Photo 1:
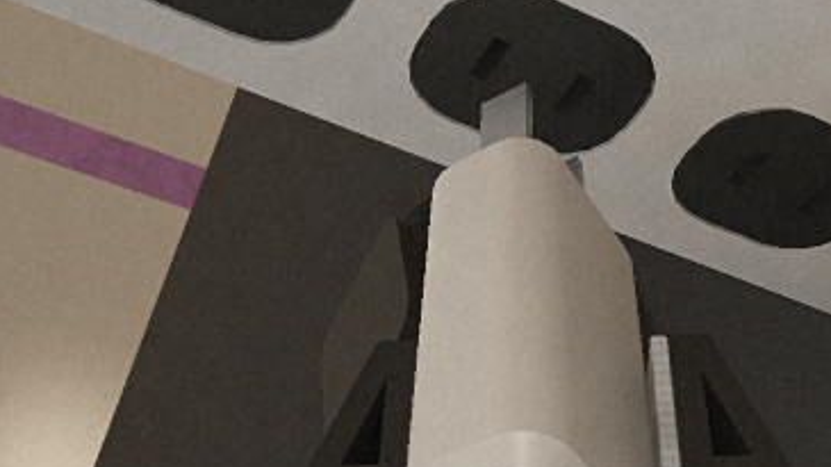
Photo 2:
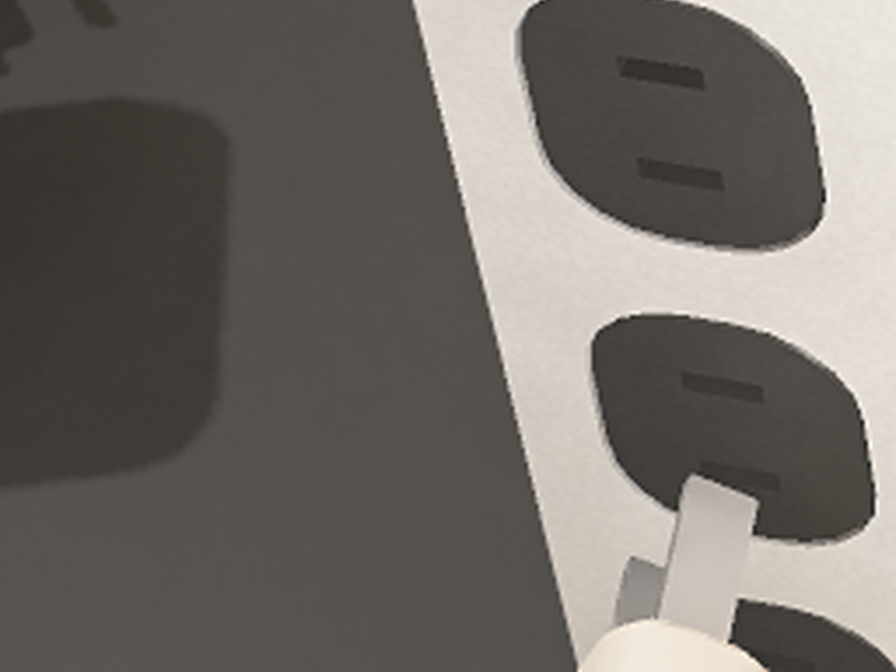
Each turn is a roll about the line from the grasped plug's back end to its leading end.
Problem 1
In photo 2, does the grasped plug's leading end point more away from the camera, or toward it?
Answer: Away
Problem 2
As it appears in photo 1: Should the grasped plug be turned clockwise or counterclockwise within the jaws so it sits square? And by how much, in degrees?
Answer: 29° clockwise
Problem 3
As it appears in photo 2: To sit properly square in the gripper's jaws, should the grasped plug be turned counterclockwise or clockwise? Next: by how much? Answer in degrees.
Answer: 29° clockwise
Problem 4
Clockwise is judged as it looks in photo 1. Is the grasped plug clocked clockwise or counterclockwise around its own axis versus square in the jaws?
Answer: Counterclockwise
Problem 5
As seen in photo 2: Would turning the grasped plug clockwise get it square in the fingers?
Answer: Yes
